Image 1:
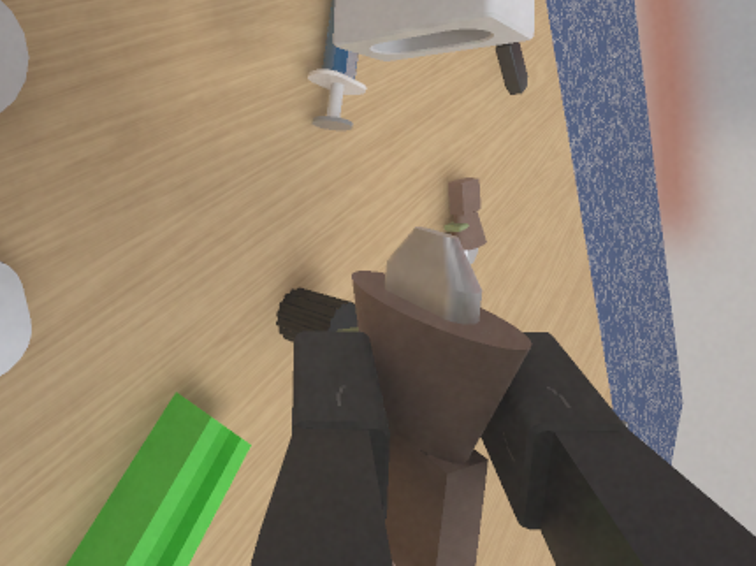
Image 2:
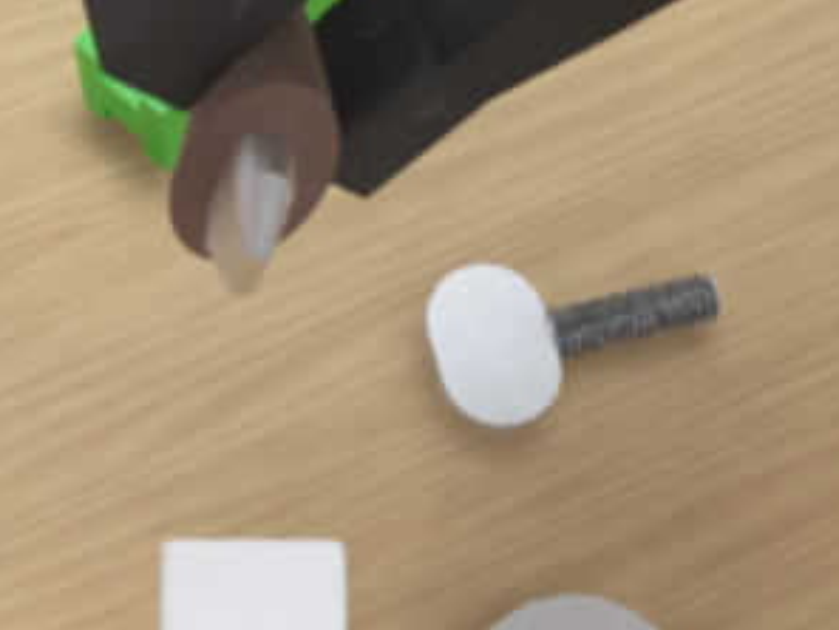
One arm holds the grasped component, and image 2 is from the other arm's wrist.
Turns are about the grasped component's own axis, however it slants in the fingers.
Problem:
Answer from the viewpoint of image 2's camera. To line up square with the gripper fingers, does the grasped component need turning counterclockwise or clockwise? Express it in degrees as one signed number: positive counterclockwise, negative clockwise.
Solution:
-31

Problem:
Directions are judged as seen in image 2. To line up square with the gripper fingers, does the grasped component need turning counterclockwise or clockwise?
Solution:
clockwise

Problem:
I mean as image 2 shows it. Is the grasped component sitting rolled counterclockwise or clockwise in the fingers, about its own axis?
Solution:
counterclockwise

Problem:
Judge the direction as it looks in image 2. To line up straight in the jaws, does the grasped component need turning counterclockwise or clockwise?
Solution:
clockwise
